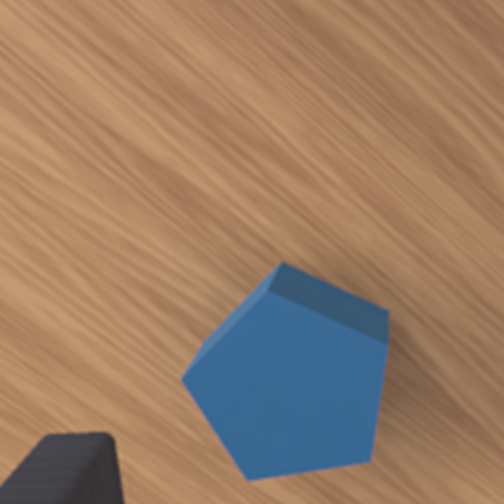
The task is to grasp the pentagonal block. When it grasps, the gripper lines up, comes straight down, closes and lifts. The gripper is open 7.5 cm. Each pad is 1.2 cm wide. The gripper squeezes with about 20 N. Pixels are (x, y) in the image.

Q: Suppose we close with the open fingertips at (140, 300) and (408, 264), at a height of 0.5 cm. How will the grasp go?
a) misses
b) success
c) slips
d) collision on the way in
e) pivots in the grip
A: c
